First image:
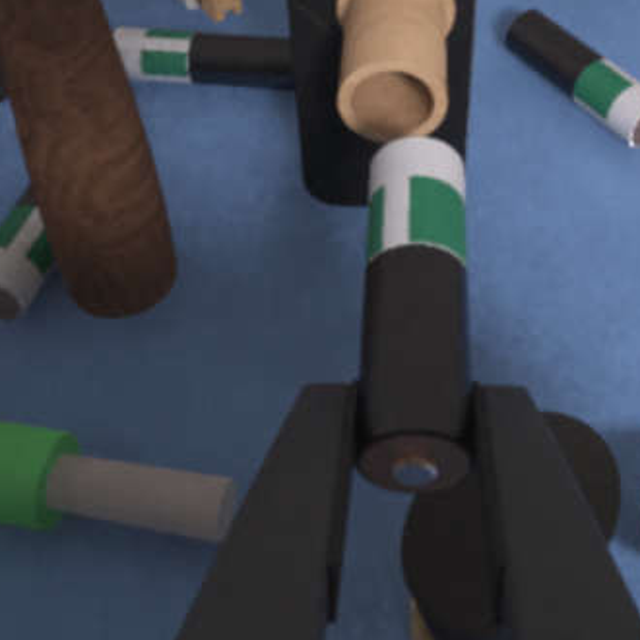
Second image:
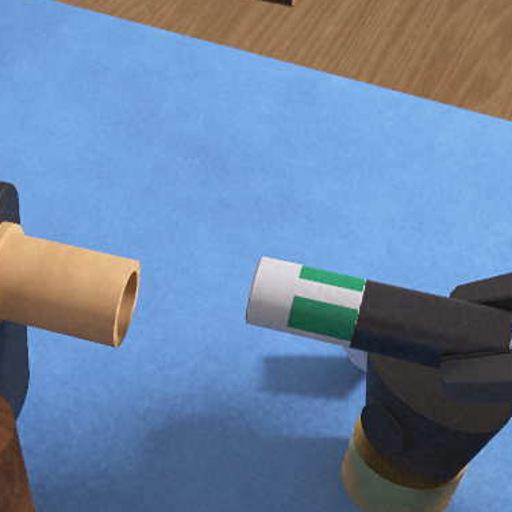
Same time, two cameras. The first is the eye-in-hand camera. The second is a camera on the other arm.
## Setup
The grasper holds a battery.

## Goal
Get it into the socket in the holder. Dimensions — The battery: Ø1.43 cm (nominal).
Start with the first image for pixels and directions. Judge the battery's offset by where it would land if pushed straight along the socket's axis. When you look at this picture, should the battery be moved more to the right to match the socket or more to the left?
left
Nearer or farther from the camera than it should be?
nearer
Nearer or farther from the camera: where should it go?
farther
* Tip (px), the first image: (417, 169)
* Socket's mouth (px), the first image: (392, 103)
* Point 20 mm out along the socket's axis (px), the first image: (389, 181)
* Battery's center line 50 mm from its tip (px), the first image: (414, 465)
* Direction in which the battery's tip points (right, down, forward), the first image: [0.01, -0.68, 0.73]
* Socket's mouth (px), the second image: (127, 304)
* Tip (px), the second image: (253, 289)
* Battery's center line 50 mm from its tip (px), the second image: (503, 347)
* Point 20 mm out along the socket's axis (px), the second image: (217, 325)
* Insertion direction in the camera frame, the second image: [-0.94, -0.24, 0.23]
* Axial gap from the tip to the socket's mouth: 25.8 mm
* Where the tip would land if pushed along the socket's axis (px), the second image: (134, 262)
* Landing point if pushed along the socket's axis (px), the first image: (417, 66)
